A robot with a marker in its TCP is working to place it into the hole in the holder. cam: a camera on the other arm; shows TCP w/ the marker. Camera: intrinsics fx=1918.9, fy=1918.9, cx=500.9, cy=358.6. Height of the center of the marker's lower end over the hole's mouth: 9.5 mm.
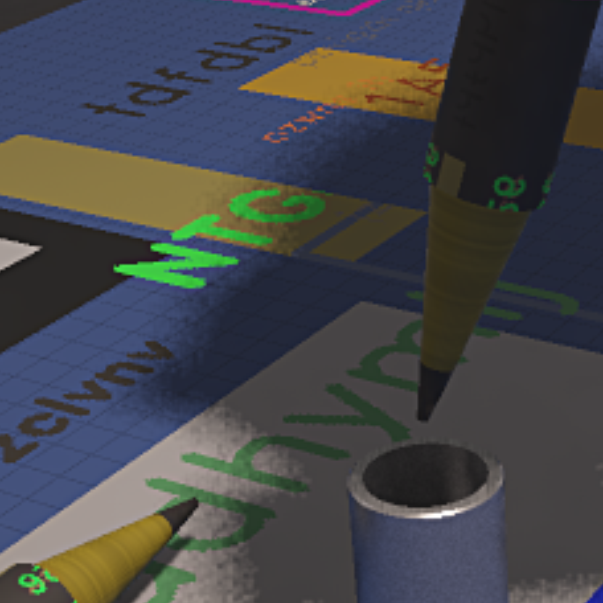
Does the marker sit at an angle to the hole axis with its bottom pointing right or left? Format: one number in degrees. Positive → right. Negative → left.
-16.4
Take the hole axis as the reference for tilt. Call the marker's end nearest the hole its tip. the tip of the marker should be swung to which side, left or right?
right
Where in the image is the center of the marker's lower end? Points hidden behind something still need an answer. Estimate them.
[422, 419]
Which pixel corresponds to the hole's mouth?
[425, 474]
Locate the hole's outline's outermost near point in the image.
[427, 507]
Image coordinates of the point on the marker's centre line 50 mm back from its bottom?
[506, 102]
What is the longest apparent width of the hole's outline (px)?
127 px
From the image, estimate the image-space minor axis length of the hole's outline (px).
64 px
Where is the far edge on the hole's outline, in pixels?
[423, 443]
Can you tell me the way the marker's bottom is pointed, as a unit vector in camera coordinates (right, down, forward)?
[-0.25, 0.88, 0.40]
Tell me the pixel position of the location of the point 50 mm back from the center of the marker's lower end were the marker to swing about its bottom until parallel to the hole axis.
[403, 97]
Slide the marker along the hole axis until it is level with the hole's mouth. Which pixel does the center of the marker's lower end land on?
[426, 474]
